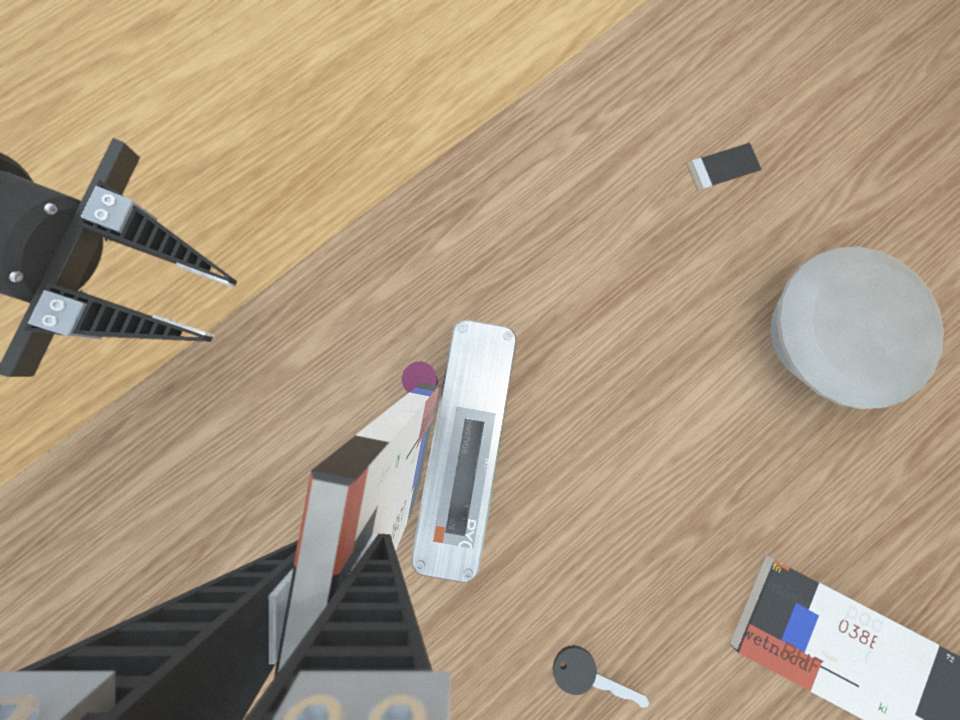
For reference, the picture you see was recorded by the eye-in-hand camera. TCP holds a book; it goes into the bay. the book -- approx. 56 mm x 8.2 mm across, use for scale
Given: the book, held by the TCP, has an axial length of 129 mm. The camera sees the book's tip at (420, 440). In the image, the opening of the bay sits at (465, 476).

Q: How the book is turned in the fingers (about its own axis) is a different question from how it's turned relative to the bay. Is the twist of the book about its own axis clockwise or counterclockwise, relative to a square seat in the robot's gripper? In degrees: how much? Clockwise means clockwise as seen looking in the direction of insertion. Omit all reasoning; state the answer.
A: clockwise, 11 degrees
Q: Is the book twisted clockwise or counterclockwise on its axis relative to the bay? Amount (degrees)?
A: clockwise, 1 degree
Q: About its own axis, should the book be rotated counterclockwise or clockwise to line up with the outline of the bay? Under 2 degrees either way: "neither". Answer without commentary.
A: neither
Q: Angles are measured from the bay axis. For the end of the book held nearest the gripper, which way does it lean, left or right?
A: left
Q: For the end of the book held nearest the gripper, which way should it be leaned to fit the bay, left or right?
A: right
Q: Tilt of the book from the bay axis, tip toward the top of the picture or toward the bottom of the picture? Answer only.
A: up
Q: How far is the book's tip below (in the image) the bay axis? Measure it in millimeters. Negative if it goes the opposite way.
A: -19.8
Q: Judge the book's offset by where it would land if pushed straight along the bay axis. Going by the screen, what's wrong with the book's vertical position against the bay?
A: It's high
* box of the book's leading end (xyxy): [403, 383, 437, 496]
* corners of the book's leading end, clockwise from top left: (424, 383), (437, 385), (415, 496), (403, 493)
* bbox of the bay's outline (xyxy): [444, 418, 484, 536]
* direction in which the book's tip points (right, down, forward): [0.02, -0.06, 1.00]
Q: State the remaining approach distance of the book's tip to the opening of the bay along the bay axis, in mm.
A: Unclear when looking along the axis: about 0 to 20 mm. A look from the side would help.
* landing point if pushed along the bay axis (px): (423, 437)
